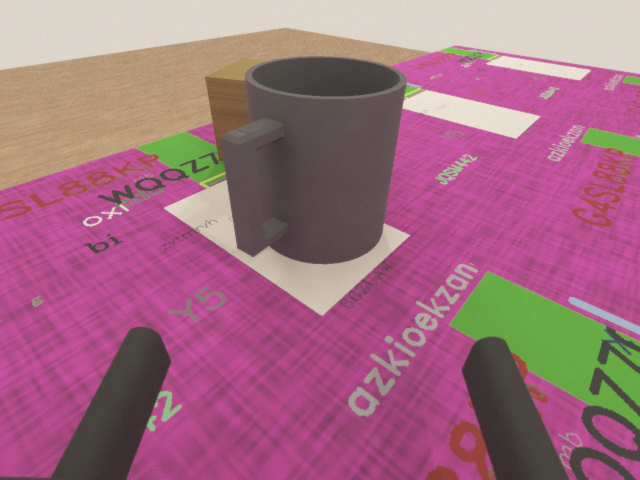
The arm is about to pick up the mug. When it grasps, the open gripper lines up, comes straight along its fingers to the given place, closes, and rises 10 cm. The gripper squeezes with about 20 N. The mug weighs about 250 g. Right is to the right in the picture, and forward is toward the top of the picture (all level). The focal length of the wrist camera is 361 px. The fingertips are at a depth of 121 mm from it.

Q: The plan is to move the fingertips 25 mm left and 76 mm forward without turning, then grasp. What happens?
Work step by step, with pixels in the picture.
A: Open fingertips: (167, 215) and (368, 221)
Their height above the table: 41 mm
Way in: clear.
The fingers overlap it by 5 mm from their tips.
They only catch its edge, so the first finger pushes it aside.
Answer: A finger catches its edge, and pushes it aside.

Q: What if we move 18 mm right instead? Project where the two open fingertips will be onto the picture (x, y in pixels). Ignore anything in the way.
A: (220, 347) and (519, 356)

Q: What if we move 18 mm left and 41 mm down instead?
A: (145, 407) and (393, 414)

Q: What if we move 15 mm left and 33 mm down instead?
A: (148, 397) and (405, 405)

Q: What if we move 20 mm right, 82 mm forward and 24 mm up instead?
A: (256, 170) and (467, 175)

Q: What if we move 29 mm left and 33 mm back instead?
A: (12, 453) and (394, 464)

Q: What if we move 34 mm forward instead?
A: (195, 275) and (439, 282)

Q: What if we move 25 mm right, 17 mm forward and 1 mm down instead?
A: (250, 312) and (518, 319)
